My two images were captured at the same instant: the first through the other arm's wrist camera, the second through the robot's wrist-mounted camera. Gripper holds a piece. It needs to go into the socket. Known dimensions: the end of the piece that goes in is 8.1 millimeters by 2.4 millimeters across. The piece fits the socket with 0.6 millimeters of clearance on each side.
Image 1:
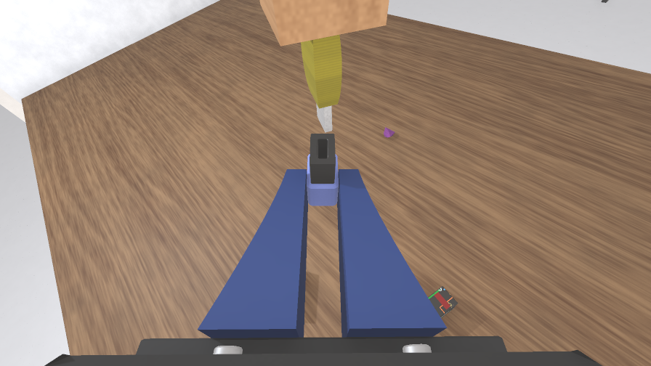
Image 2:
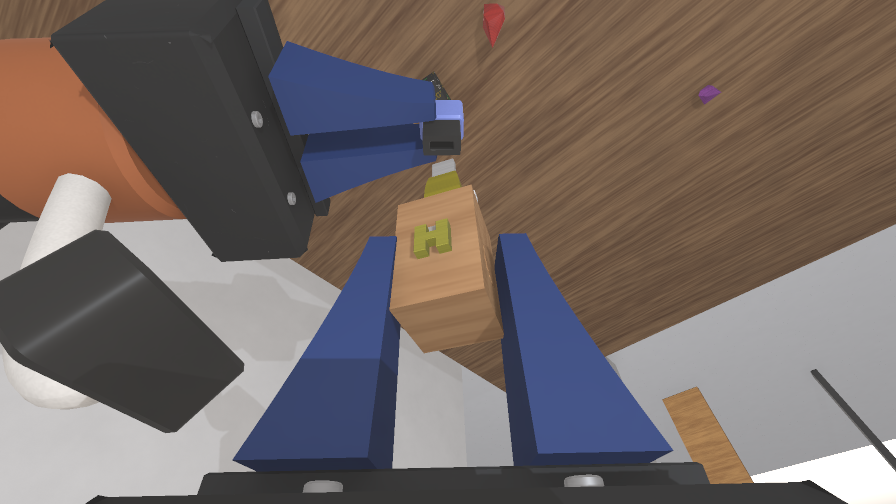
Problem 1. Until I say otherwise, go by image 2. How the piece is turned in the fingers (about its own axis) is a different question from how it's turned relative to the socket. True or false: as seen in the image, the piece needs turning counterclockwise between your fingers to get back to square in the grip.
False
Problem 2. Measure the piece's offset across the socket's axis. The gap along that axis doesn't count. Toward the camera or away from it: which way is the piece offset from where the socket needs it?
Away
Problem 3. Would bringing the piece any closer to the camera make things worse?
No
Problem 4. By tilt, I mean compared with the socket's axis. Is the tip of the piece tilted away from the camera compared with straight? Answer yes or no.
yes
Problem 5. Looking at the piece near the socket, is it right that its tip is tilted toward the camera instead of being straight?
No
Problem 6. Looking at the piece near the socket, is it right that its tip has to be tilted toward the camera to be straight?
Yes
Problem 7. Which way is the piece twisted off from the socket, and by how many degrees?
Counterclockwise, 18°
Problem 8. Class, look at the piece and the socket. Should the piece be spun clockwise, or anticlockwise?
clockwise
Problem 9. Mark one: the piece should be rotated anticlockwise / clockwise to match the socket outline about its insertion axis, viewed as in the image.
clockwise
